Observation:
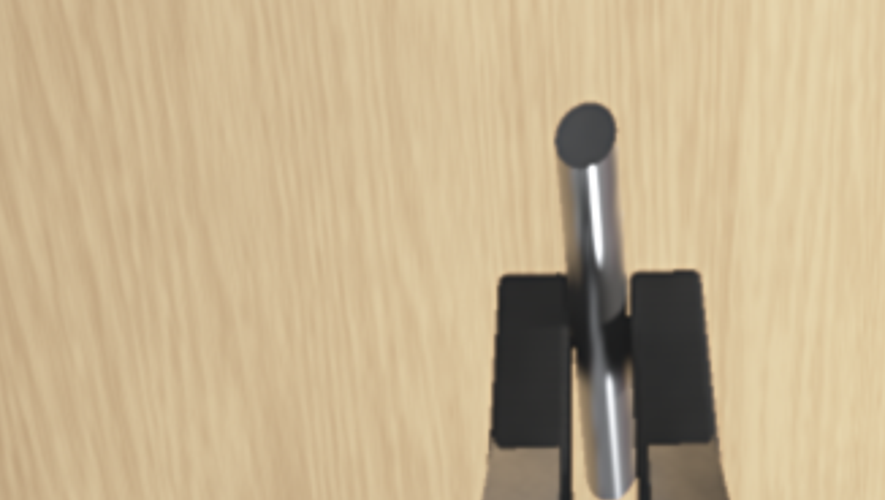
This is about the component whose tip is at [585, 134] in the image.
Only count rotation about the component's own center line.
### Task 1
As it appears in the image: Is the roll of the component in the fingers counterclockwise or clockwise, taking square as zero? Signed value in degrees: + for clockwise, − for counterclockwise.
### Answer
+5

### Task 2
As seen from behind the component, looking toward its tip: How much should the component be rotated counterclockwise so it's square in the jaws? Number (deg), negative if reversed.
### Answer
-5

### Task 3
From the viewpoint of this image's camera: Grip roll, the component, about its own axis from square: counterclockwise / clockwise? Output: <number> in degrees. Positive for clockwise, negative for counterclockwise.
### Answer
+5

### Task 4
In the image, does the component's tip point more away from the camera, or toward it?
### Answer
Toward
